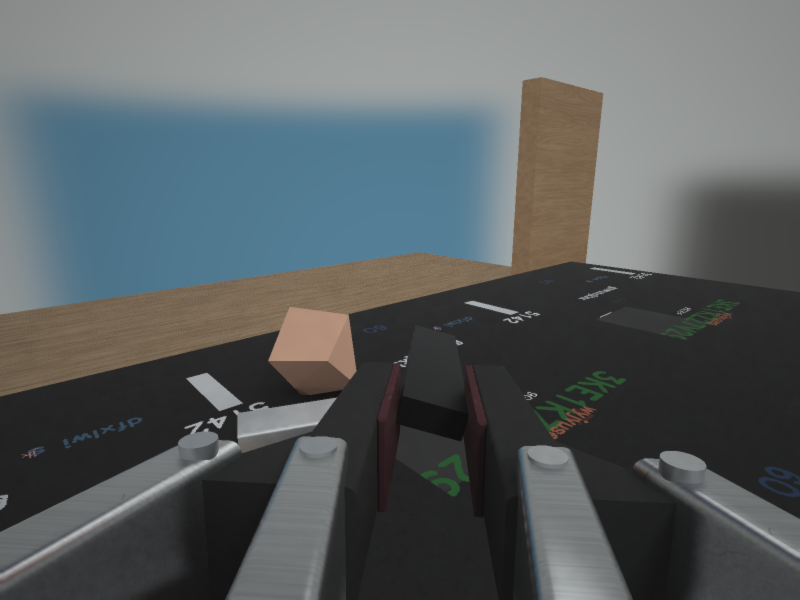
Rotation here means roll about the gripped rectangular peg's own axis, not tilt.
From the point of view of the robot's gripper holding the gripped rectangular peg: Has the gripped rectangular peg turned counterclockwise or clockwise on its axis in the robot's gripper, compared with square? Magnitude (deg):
14° clockwise
